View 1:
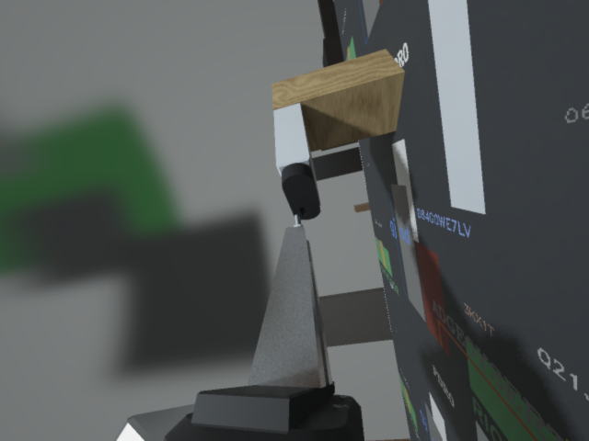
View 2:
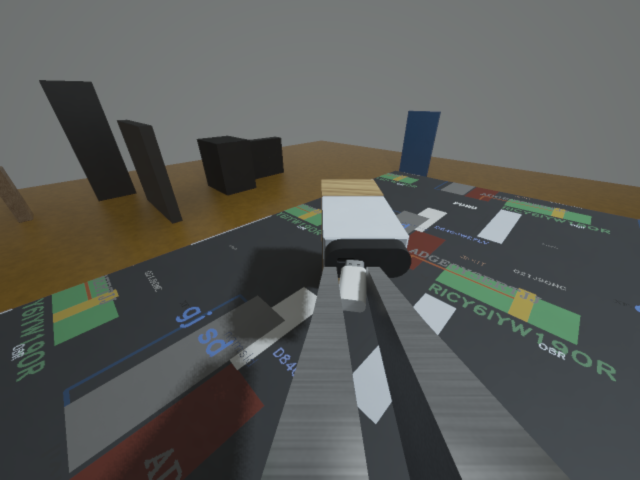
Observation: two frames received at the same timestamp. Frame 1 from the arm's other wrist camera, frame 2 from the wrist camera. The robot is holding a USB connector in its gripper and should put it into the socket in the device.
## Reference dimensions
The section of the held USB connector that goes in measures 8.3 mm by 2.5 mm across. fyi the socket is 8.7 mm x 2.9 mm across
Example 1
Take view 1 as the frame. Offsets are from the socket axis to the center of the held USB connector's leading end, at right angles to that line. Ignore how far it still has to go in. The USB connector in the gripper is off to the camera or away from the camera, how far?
To the camera, 2.8 mm.
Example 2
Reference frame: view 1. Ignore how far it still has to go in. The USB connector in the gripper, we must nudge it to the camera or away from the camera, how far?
Away from the camera, 2.8 mm.
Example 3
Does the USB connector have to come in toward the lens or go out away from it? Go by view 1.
out
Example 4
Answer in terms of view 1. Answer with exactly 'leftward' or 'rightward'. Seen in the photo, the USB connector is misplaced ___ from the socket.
leftward
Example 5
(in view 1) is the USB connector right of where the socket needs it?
no
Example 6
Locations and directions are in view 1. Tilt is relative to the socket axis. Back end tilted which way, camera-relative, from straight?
Away from the camera.
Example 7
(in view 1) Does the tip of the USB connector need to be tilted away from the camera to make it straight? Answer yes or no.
yes
